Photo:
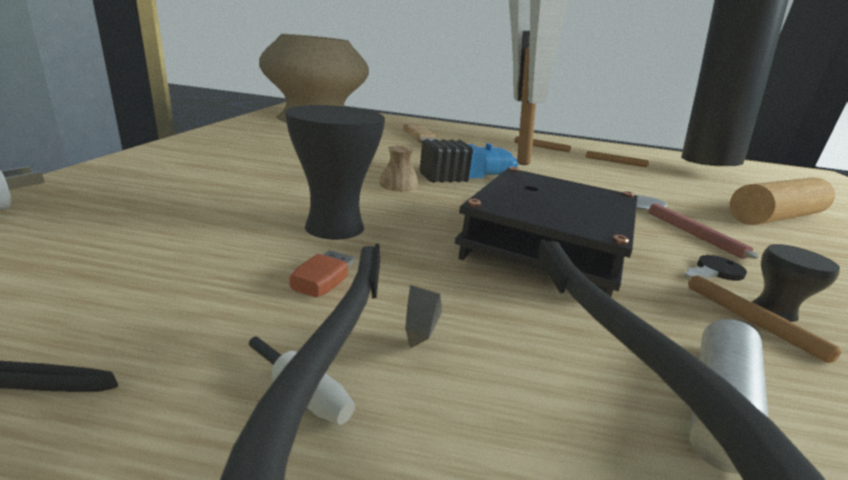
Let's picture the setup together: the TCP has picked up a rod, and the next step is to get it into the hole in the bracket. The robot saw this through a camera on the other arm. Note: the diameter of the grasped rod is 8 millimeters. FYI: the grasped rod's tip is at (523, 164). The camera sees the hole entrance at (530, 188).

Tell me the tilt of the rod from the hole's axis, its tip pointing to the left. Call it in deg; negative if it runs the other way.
-6
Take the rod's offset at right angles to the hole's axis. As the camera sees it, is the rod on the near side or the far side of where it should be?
the far side
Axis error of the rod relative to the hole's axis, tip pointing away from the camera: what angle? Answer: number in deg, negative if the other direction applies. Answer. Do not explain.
0
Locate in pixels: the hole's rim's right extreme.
(538, 189)
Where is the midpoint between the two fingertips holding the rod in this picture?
(529, 101)
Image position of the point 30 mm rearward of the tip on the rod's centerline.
(528, 110)
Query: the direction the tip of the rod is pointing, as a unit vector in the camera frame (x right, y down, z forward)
[0.00, 0.92, 0.40]
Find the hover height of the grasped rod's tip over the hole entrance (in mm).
11.0 mm
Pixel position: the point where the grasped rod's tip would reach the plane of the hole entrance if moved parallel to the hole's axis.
(519, 182)
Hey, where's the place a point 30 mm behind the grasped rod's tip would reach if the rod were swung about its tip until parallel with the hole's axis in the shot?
(534, 111)
